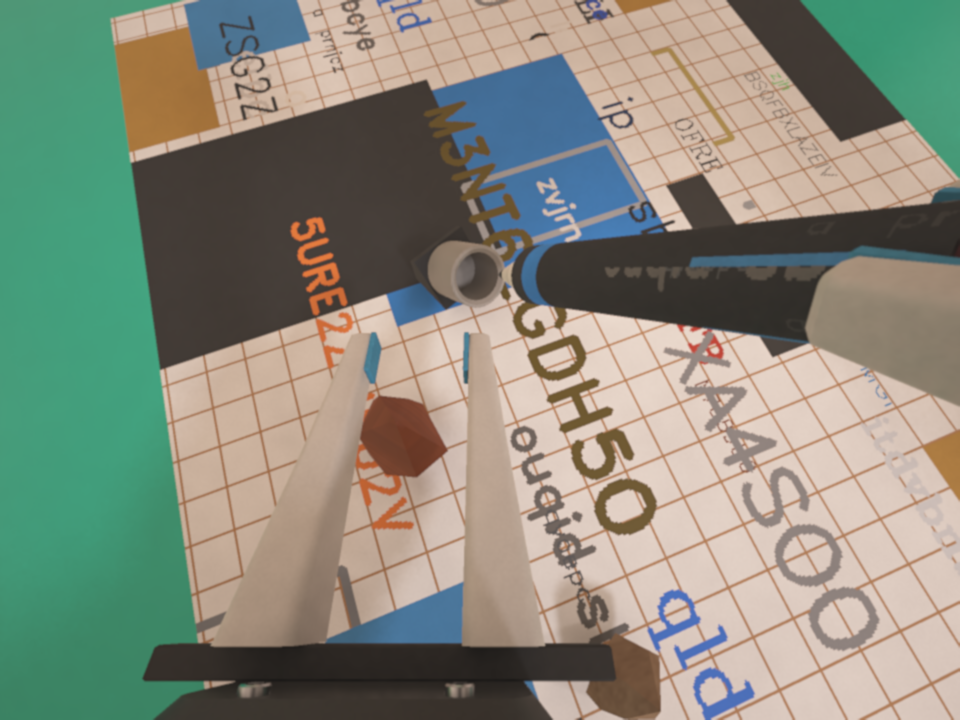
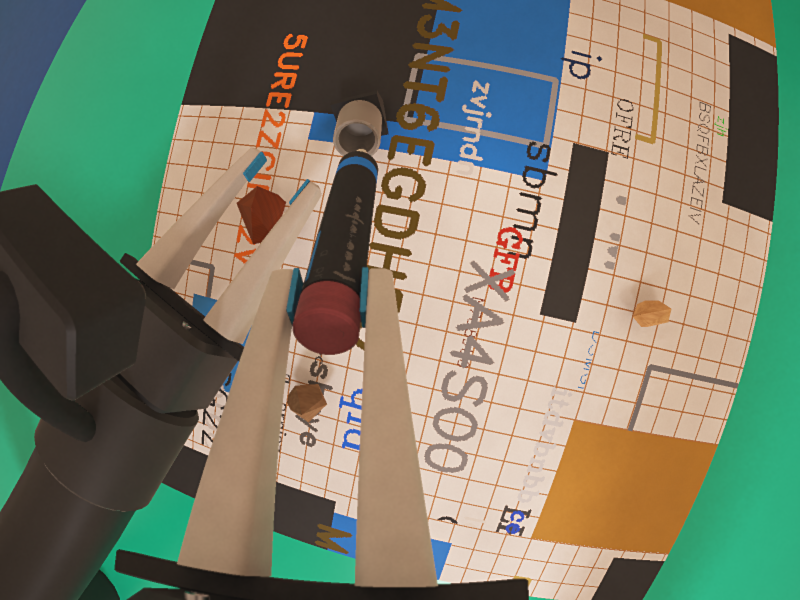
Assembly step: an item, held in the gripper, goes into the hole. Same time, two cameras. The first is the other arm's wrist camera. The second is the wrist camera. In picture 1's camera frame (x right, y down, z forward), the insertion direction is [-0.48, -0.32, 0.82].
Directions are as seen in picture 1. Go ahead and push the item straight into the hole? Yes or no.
No. Tilt the item's tail end 6 degrees down in the image and 5 degrees farther from the camera, pivoting on its leading end. Move the item 3.2 mm down in the image and 2.5 mm closer to the camera. Then guide it straight in.

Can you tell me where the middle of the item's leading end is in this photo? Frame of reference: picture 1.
x=500, y=274

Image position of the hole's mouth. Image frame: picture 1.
x=479, y=277

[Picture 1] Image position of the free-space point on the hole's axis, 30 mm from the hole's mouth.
x=521, y=289

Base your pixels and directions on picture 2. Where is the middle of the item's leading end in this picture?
x=362, y=149

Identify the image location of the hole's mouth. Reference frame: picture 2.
x=356, y=140

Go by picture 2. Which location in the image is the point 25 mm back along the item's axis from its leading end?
x=357, y=169

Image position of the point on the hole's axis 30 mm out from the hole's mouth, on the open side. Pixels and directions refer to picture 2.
x=351, y=171

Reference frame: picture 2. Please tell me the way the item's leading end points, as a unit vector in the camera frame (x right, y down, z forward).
[0.01, -0.67, 0.74]

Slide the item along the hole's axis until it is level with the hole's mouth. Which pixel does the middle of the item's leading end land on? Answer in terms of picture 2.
x=363, y=138

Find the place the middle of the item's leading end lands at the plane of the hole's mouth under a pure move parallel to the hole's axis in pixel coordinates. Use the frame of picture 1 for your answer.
x=486, y=270

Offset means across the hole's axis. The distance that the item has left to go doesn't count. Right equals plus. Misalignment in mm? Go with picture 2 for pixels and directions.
3.6 mm

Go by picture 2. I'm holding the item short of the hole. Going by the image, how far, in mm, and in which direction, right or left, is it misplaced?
3.6 mm, right
